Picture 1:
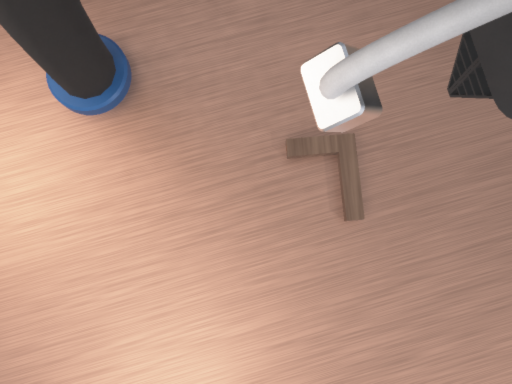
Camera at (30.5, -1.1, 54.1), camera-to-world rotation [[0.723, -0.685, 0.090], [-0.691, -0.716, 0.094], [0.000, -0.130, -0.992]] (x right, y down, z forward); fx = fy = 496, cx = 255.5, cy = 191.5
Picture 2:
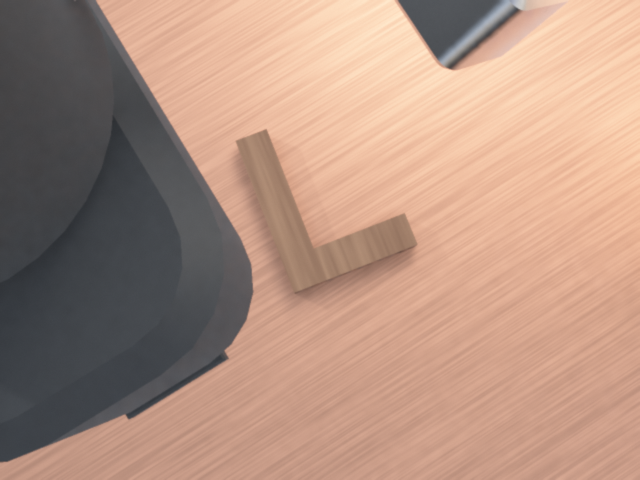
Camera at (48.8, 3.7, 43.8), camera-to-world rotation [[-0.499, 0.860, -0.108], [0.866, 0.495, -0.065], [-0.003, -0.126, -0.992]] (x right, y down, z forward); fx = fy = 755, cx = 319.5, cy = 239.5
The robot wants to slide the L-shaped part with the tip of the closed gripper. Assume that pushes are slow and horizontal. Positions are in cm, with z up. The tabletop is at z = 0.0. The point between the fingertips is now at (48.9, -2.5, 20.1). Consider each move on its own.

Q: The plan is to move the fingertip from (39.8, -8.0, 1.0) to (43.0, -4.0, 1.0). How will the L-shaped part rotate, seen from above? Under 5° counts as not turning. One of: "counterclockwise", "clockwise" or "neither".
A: counterclockwise

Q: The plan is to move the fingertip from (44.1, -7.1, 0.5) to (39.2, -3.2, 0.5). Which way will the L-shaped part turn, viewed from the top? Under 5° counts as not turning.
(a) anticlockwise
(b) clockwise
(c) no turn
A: b

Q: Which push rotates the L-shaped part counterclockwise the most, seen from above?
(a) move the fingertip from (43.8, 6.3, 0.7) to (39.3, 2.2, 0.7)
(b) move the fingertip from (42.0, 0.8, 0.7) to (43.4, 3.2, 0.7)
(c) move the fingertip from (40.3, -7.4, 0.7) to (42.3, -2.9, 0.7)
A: (a)

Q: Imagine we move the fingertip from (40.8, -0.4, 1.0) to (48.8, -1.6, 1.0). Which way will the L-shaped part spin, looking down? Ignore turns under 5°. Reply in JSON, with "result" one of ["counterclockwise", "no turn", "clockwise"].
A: {"result": "counterclockwise"}

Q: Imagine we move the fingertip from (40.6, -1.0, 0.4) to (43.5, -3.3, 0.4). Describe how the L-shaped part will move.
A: It slides, and turns counterclockwise by about 20° (seen from above).

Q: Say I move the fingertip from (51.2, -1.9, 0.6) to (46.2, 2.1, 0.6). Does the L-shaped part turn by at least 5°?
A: Yes

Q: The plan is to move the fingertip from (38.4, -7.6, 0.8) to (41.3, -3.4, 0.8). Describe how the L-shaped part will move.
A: It slides along with almost no turn.

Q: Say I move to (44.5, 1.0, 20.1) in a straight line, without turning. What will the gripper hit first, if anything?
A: Nothing

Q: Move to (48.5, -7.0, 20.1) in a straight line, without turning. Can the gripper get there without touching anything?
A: Yes

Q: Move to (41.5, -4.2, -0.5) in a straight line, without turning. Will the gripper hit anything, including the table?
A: Yes
